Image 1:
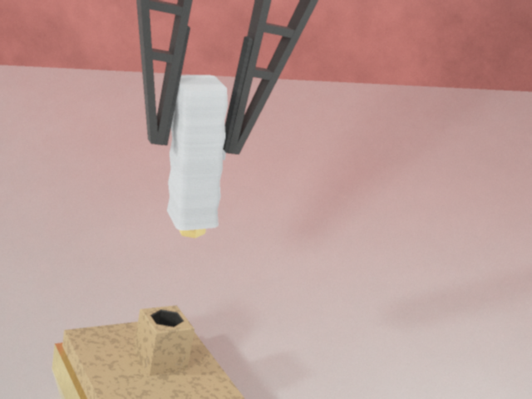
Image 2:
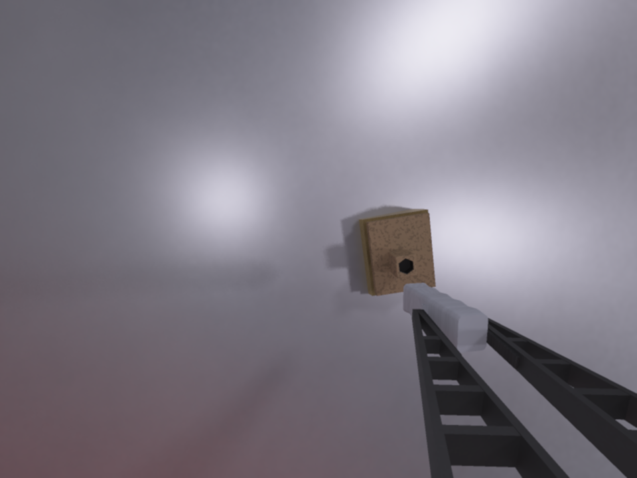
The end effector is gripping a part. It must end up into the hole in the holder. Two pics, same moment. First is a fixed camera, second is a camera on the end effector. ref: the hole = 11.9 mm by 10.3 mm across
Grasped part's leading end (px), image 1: [191, 231]
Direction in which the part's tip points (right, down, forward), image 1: [-0.10, 0.89, 0.44]
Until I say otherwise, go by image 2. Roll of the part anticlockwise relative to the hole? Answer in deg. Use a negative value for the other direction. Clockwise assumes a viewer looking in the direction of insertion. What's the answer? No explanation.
-8
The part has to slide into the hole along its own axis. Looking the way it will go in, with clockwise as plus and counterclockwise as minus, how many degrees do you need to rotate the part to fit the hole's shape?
-8°
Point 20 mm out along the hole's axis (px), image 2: [416, 273]
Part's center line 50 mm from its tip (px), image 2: [461, 326]
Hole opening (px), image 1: [167, 318]
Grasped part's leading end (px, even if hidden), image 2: [410, 294]
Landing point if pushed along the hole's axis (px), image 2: [395, 280]
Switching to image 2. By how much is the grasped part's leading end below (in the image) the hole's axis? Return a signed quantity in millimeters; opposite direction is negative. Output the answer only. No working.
+10.8
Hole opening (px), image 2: [406, 266]
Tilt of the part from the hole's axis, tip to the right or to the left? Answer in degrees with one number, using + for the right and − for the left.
-7
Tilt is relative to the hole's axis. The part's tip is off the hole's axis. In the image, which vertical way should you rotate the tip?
Up
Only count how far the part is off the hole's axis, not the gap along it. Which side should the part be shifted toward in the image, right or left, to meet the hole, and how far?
Right, 7.4 mm
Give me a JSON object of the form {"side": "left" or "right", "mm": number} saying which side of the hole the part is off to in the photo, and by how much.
{"side": "left", "mm": 7.4}
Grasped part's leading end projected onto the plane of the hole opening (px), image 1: [179, 302]
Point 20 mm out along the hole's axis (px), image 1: [175, 270]
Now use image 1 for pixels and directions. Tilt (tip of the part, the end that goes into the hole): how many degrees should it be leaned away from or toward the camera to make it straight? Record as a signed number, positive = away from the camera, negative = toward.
-5°
